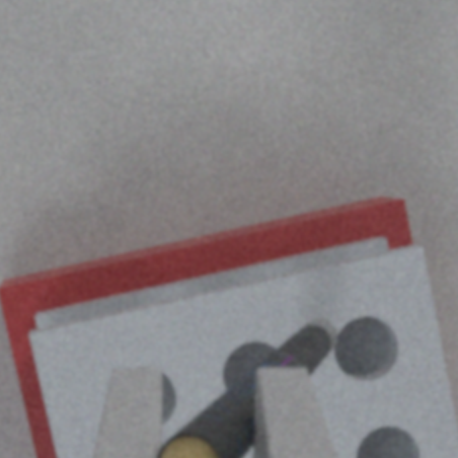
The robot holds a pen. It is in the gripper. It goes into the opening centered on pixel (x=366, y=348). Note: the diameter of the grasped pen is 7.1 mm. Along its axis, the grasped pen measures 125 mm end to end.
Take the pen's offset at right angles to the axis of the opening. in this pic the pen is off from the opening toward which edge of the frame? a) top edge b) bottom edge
a
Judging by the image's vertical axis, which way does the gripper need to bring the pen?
Down
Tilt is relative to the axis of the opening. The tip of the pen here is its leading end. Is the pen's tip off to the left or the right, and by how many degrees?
The right, 19°
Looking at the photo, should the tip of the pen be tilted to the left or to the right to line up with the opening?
To the left.
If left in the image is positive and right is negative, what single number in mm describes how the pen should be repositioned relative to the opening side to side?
-10.5 mm
